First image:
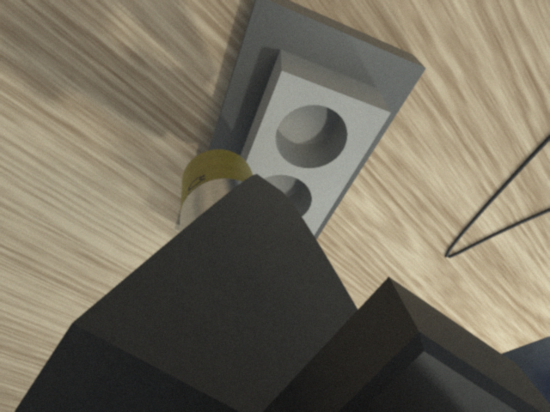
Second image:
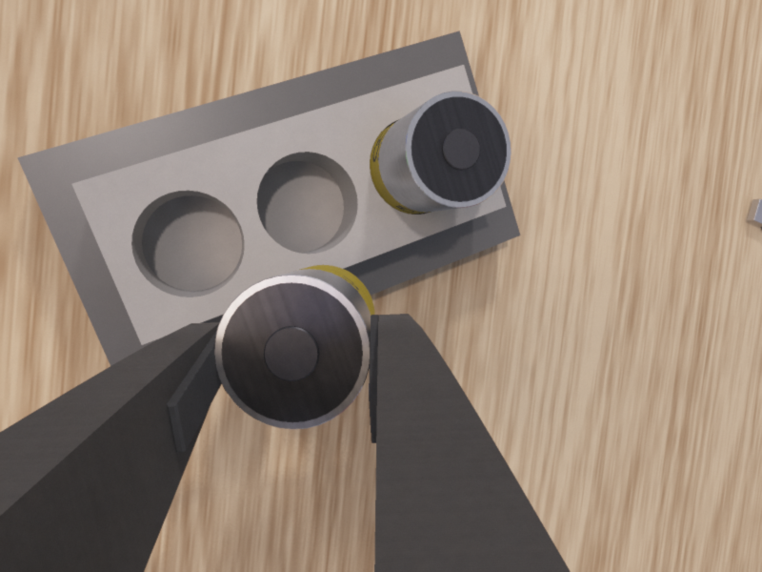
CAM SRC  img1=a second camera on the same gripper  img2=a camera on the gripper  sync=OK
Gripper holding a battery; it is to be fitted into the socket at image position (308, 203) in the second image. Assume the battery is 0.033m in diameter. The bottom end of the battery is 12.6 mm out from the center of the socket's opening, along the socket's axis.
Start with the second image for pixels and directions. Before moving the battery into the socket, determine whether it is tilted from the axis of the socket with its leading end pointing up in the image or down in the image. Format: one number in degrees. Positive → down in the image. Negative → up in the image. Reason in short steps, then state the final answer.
Leading end at (323, 316)
50 mm back along its center line: (300, 343)
If it were straight, that would be at (361, 345)
The difference has a component of 3.2 px up in the image
At about 4.27 px/mm, that's 3.2 / 4.27 = 0.7 mm
Its tail end leans asin(0.7 / 50) = 1° that way, so its leading end points down in the image
=> 1
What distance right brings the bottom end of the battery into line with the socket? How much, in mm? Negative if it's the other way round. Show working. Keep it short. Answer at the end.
Leading end at (323, 316), socket at (308, 203)
Gap along the axis ≈ 12.6 mm
Pushed straight in, it lands at (317, 311)
Its miss has a component of 7.4 px right
Scale that way ≈ 2.94 px/mm
Offset = 7.4 / 2.94 = 2.5 mm
=> -2.5
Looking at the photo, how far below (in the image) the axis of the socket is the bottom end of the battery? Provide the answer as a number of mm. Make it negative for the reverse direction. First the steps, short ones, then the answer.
Leading end at (323, 316), socket at (308, 203)
Gap along the axis ≈ 12.6 mm
Pushed straight in, it lands at (317, 311)
Its miss has a component of 108.2 px down in the image
Scale that way ≈ 2.96 px/mm
Offset = 108.2 / 2.96 = 36.6 mm
=> 36.6
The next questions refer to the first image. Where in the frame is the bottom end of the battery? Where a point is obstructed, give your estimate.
(218, 182)
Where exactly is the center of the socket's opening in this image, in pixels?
(280, 200)
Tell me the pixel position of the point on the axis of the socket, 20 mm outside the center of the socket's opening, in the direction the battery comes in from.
(281, 226)
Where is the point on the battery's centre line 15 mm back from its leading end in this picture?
(220, 196)
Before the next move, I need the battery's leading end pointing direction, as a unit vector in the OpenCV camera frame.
[-0.22, -0.45, 0.86]
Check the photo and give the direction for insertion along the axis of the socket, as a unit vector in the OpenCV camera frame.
[-0.02, -0.64, 0.77]
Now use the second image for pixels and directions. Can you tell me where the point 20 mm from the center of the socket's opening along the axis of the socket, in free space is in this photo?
(318, 199)
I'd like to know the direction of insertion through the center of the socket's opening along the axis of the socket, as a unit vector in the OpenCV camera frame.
[-0.28, -0.08, 0.96]
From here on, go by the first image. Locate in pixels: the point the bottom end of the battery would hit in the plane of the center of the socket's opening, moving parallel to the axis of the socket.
(221, 167)
